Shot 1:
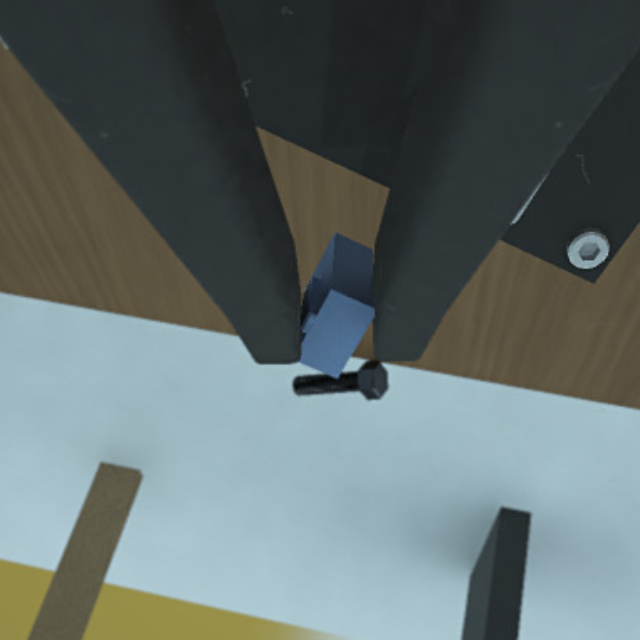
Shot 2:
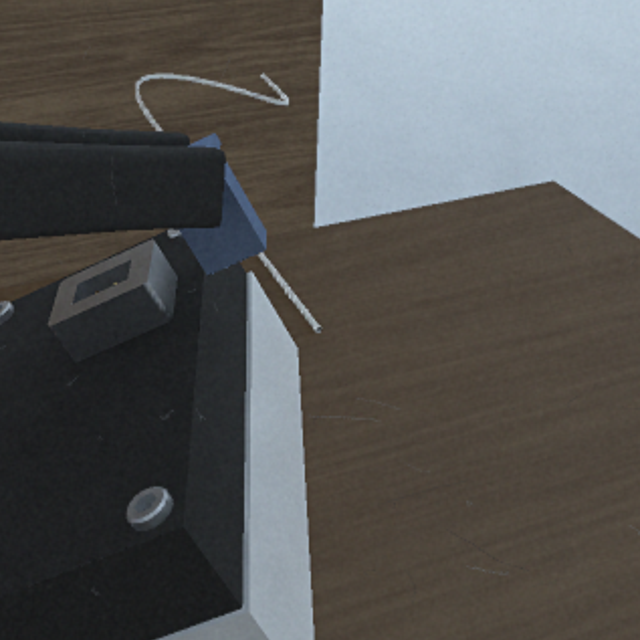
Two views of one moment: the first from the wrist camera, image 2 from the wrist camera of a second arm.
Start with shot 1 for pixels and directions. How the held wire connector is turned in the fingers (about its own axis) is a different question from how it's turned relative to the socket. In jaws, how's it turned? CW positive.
+27°

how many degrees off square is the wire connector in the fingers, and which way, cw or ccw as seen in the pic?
27° cw

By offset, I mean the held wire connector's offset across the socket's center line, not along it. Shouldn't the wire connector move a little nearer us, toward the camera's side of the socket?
Yes

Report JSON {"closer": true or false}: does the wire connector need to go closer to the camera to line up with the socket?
{"closer": true}

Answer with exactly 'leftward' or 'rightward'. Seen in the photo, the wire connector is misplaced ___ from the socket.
leftward

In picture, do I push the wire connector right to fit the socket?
Yes

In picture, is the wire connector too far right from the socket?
No
